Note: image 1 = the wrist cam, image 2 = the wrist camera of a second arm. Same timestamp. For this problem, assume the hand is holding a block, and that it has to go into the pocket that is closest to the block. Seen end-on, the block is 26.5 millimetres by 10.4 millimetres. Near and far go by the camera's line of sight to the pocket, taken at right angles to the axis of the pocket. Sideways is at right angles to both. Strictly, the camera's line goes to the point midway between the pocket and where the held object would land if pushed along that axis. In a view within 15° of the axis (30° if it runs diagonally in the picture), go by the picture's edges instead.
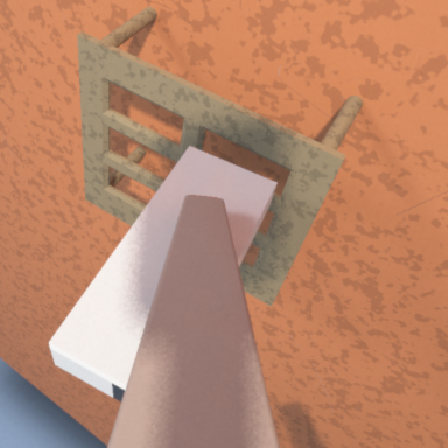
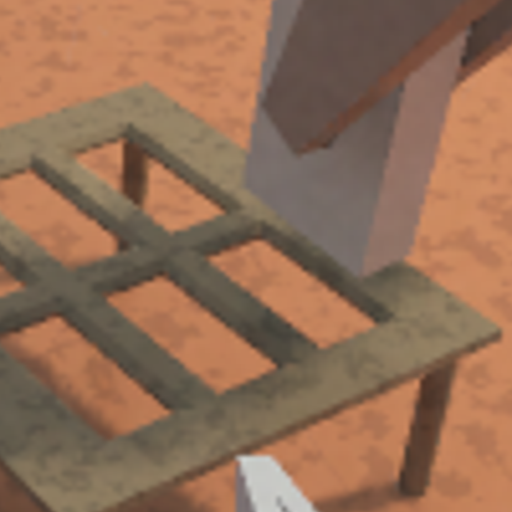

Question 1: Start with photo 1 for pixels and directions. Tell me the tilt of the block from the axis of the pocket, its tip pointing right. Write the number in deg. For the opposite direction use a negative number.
-5

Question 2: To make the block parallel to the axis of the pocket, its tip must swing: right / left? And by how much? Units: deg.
right, 5°

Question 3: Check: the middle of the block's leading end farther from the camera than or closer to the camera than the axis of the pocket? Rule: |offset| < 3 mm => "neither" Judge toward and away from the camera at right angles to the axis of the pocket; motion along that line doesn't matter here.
closer

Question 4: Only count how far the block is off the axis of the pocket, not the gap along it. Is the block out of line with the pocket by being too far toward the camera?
Yes

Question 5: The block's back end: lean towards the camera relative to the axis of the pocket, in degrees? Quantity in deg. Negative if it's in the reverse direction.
-1
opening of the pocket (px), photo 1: (241, 165)
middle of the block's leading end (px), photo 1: (230, 174)
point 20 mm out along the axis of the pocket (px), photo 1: (209, 208)
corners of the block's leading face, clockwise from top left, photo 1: (192, 147), (275, 181), (268, 202), (189, 168)
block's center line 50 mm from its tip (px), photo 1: (142, 321)
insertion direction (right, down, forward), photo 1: [0.50, -0.59, 0.63]
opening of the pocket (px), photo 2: (292, 282)
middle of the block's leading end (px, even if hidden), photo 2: (323, 223)
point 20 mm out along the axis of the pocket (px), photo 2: (310, 170)
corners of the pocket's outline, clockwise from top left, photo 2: (203, 250), (262, 227), (384, 316), (324, 342)
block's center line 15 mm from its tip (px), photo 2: (341, 141)
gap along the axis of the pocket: 9.3 mm
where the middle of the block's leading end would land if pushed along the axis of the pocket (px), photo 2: (315, 274)
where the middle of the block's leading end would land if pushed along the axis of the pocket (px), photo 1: (245, 155)
